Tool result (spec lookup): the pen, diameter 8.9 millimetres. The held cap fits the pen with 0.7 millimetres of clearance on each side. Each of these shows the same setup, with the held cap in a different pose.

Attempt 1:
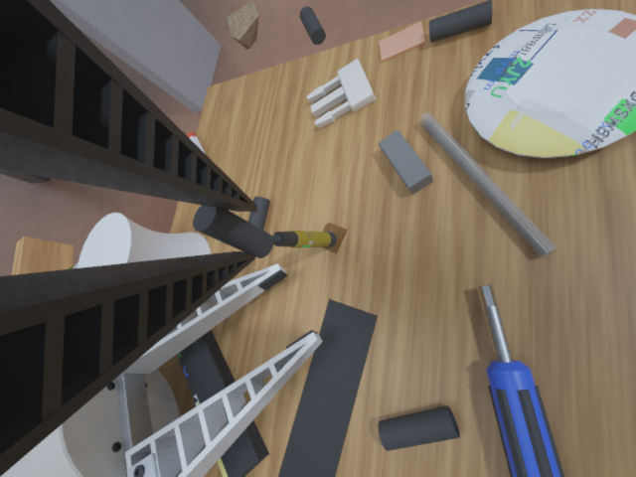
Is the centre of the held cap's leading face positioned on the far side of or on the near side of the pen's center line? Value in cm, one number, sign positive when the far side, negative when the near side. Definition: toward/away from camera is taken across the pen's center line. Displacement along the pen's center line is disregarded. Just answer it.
-0.2
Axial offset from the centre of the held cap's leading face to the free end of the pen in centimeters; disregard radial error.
0.5 cm

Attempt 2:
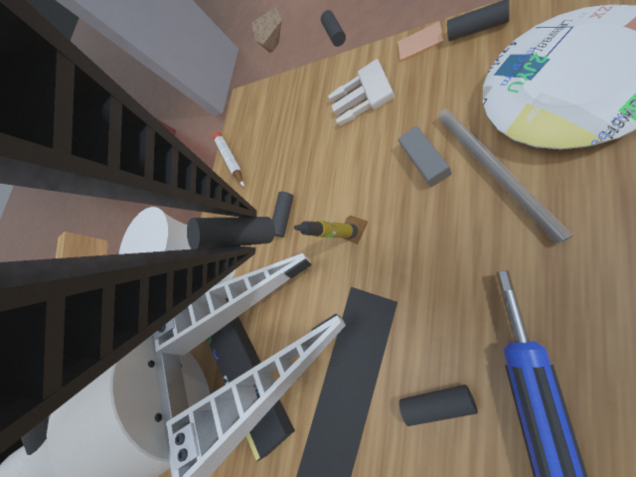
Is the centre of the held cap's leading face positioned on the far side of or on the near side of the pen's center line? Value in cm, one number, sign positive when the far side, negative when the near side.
-0.2
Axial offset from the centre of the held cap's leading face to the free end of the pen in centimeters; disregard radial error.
2.3 cm

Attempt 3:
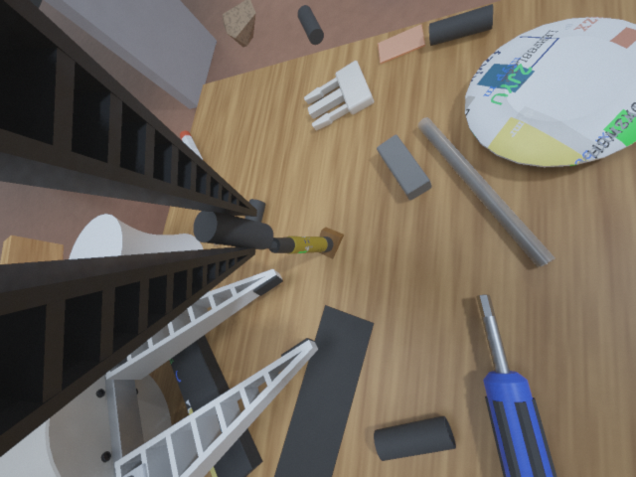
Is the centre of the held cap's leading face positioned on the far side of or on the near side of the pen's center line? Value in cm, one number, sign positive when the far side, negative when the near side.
-0.1
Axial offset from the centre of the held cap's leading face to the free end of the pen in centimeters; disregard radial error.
0.1 cm

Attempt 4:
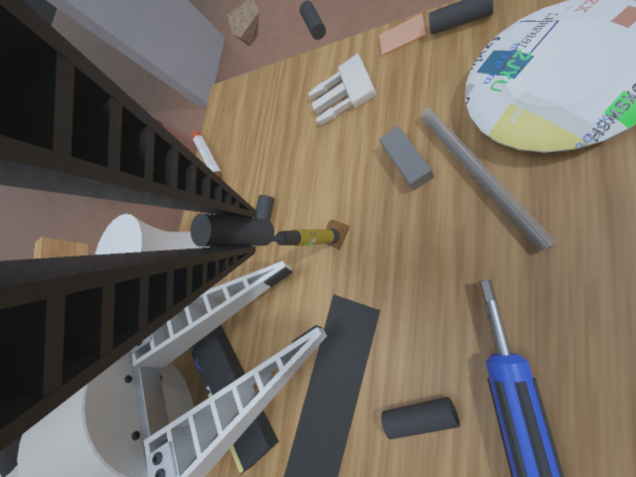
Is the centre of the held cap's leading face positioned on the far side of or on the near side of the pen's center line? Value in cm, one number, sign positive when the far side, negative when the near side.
-0.5
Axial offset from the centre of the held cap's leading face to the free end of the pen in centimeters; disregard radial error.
0.9 cm
